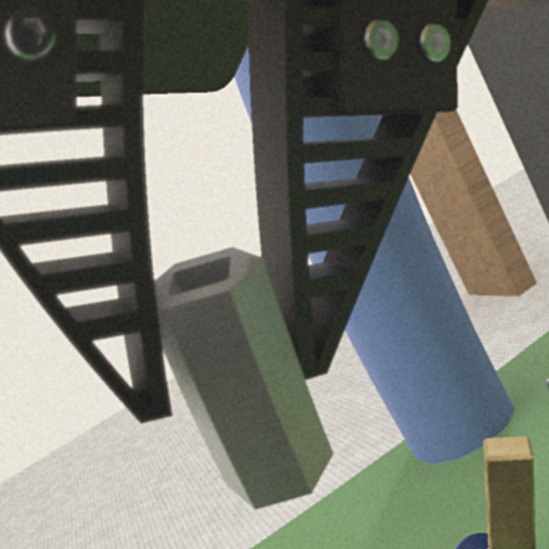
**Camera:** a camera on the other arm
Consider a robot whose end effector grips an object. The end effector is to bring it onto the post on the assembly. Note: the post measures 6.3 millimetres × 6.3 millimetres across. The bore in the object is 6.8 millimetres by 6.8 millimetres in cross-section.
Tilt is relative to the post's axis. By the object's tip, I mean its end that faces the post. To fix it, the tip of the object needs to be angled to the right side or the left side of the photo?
It needs to be angled to the left side.
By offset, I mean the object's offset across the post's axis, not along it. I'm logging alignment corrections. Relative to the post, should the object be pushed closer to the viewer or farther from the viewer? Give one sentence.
It should be pushed farther from the viewer.
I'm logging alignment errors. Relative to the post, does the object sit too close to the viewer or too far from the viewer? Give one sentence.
It sits too close to the viewer.
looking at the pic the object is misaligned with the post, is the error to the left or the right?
to the left
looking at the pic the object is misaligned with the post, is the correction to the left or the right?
to the right
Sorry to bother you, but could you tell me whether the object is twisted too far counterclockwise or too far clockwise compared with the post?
Counterclockwise
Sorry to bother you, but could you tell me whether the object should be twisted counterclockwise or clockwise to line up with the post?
Clockwise
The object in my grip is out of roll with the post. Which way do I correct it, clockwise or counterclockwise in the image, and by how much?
Clockwise, by 14.3°.
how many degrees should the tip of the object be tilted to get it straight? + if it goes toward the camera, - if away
+12.4°
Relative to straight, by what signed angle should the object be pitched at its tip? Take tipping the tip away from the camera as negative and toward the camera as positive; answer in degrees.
+12.4°
